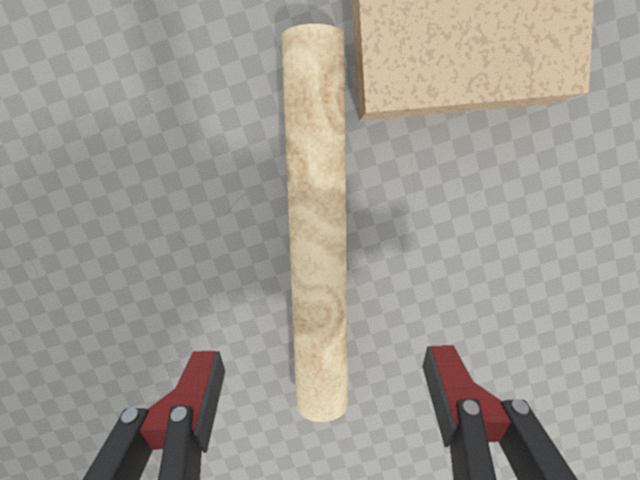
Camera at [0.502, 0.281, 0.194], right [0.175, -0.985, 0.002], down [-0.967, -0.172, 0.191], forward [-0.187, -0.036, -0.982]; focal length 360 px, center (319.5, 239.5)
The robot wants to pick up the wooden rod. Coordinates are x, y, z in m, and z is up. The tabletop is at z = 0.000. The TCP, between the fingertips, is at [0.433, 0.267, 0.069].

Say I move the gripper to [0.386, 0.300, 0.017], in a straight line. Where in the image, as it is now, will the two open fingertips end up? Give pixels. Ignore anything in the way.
[177, 380] and [317, 376]

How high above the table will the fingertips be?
0.017 m

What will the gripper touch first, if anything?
The wooden rod

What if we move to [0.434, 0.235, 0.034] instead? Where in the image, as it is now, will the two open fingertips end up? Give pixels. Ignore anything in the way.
[309, 331] and [468, 328]

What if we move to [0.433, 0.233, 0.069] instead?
[311, 374] and [510, 370]

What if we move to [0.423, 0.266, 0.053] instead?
[231, 364] and [409, 360]

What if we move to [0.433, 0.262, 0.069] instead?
[237, 363] and [438, 358]
